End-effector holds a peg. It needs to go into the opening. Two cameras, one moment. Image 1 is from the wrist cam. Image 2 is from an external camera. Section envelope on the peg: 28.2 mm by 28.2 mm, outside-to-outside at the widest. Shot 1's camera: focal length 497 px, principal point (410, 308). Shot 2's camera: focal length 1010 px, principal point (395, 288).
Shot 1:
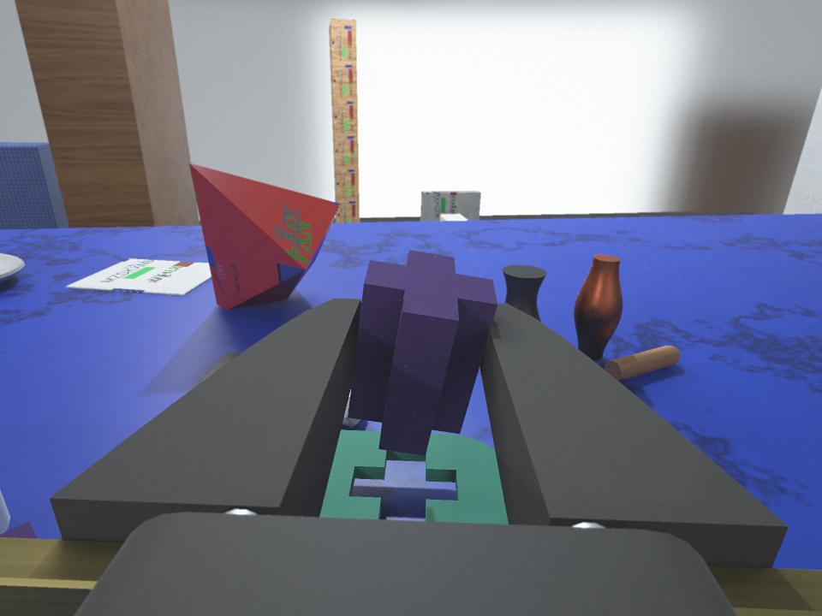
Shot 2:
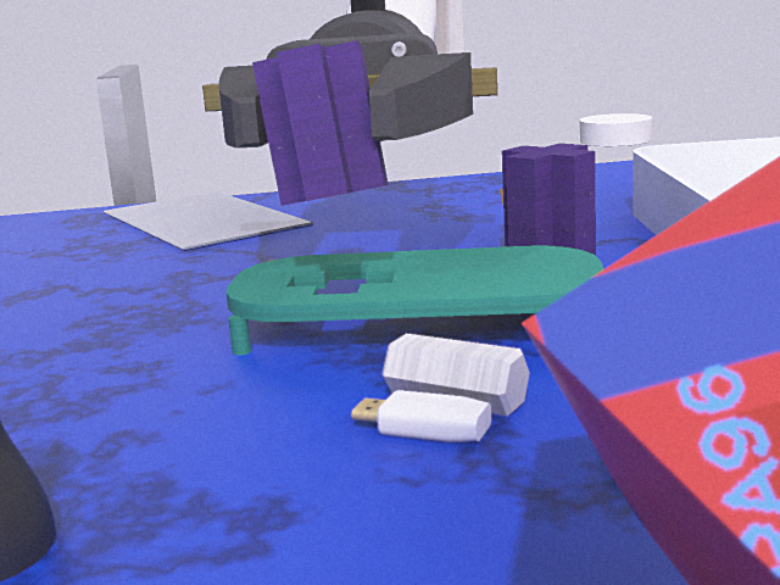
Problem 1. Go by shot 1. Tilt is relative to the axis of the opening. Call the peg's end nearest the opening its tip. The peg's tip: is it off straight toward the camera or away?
Away, by 10°.
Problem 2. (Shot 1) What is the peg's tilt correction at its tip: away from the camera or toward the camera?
The tip needs 10° toward the camera.
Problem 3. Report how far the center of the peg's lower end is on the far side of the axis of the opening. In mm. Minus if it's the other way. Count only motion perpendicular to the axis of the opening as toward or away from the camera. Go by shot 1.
-0.1
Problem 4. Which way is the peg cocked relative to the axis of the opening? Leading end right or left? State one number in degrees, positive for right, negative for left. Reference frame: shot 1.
-8
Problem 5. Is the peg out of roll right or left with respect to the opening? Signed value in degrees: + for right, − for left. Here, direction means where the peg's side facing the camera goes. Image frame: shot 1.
0
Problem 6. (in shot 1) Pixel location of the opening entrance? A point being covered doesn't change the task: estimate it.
(404, 482)
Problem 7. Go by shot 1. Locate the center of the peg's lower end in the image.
(405, 410)
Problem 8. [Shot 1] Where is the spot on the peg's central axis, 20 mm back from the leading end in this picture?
(417, 348)
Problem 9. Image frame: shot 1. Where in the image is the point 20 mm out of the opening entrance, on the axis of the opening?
(405, 421)
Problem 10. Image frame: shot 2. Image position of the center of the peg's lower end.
(335, 195)
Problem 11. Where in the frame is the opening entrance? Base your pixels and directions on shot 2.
(341, 278)
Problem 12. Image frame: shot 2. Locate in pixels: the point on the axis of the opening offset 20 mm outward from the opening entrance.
(336, 207)
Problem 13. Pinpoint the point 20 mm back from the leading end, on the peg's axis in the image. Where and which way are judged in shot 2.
(321, 121)
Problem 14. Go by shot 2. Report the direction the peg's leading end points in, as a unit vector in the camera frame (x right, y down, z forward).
[0.19, 0.98, 0.11]
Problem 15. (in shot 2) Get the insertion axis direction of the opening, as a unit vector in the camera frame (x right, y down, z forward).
[0.06, 0.96, 0.28]
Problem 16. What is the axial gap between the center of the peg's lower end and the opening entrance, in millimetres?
23.5
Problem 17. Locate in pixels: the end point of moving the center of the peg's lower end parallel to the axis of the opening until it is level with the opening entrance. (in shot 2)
(342, 278)
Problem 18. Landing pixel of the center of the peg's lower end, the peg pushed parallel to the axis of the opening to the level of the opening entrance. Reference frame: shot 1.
(403, 482)
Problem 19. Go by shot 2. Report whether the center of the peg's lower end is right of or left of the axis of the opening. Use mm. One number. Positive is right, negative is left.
0.2
